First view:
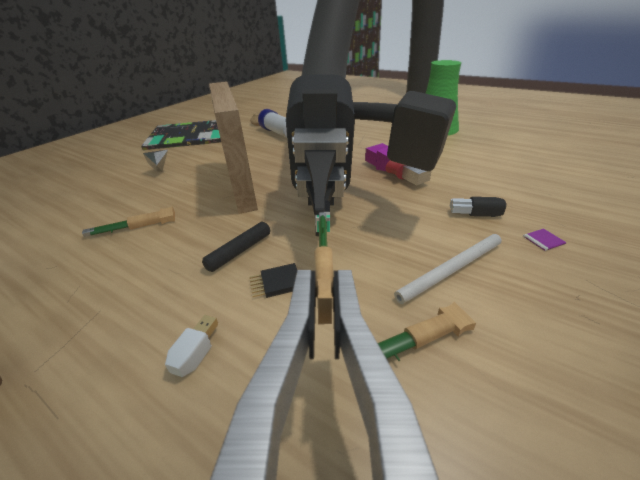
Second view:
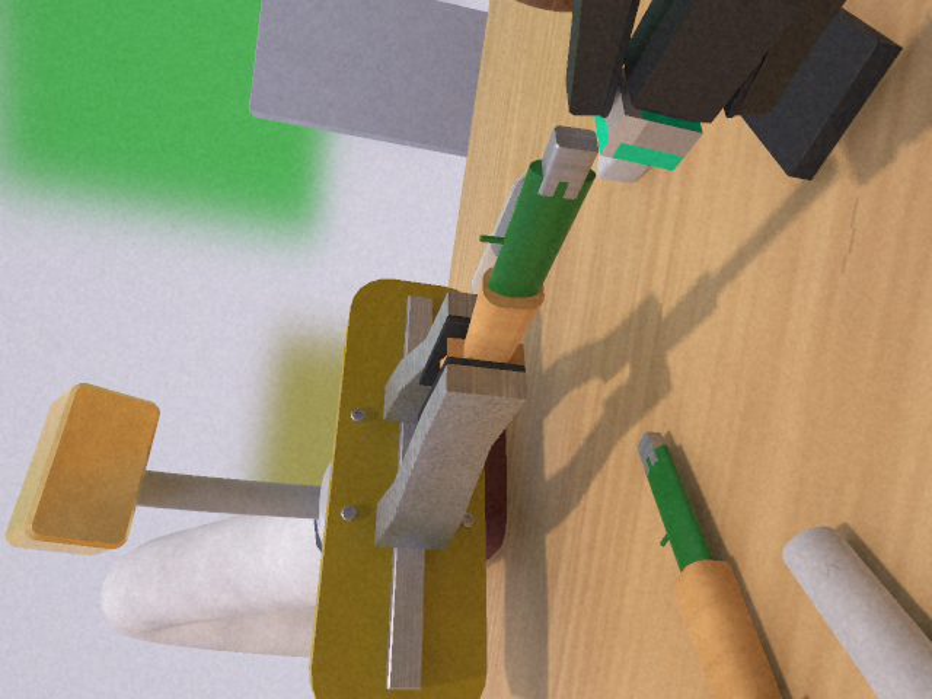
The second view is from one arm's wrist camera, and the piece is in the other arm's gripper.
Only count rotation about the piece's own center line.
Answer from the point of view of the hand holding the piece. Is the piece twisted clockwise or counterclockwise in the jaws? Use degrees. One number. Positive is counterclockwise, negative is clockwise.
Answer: 0
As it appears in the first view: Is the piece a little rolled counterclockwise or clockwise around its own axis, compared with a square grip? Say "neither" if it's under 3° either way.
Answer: neither
